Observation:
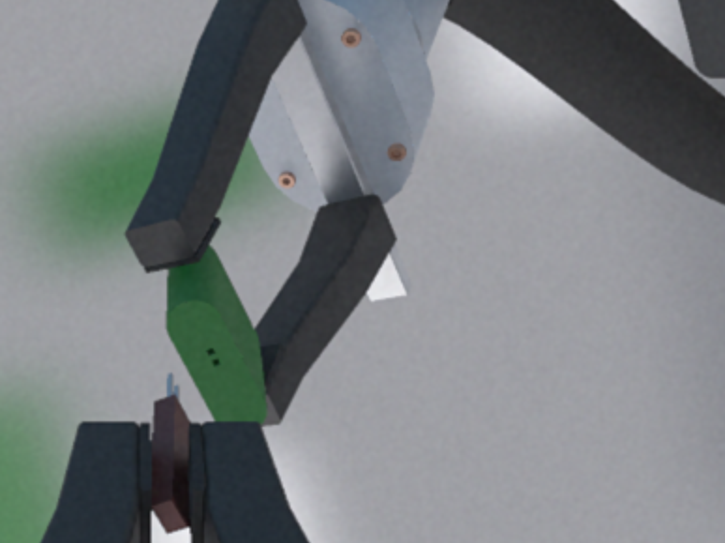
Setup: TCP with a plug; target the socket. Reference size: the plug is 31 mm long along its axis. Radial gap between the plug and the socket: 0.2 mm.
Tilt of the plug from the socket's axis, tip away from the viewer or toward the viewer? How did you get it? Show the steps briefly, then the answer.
Tip at (173, 381)
30 mm back along its center line: (169, 514)
If it were straight, that would be at (172, 503)
The difference has a component of 11.4 px away from the viewer
At about 5.84 px/mm, that's 11.4 / 5.84 = 2.0 mm
Its back end leans asin(2.0 / 30) = 4° that way, so its tip points toward the viewer
Answer: toward
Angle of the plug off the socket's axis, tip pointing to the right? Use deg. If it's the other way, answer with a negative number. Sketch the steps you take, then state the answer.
Tip at (173, 381)
30 mm back along its center line: (169, 514)
If it were straight, that would be at (172, 503)
The difference has a component of 3.1 px to the left
At about 7.44 px/mm, that's 3.1 / 7.44 = 0.4 mm
Its back end leans asin(0.4 / 30) = 1° that way, so its tip points to the right
Answer: 1
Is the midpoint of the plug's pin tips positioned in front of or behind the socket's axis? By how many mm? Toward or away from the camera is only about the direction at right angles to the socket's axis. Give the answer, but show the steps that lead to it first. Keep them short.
Tip at (173, 381), socket at (213, 357)
Gap along the axis ≈ 27.6 mm
Pushed straight in, it lands at (174, 297)
Its miss has a component of 59.9 px toward the viewer
Scale that way ≈ 4.69 px/mm
Offset = 59.9 / 4.69 = 12.8 mm
Answer: in front, 12.8 mm
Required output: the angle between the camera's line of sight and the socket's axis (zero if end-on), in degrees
32 deg
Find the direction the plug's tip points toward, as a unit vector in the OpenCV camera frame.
[0.04, -0.52, 0.85]
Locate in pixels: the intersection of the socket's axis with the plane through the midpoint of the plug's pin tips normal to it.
(218, 445)
